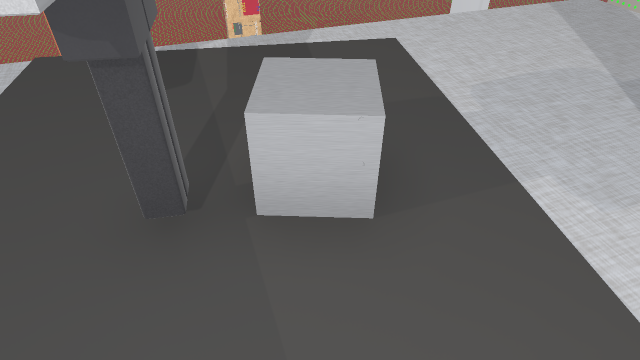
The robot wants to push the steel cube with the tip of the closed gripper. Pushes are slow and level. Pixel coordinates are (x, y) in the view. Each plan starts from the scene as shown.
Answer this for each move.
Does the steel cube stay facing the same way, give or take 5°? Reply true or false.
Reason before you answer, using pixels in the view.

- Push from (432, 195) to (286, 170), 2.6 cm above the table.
Center of mass: (317, 135)
Looking along the push, its line passes 2.8 cm left of the center of mass.
Pushing on the left turns it clockwise.
Answer: false

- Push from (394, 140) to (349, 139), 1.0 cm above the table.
Center of mass: (317, 135)
Looking along the push, its line passes 2.8 cm right of the center of mass.
Pushing on the right turns it counterclockwise.
Answer: false

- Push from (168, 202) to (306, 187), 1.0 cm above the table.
Center of mass: (317, 135)
Looking along the push, its line passes 1.7 cm right of the center of mass.
Pushing on the right turns it counterclockwise.
Answer: false
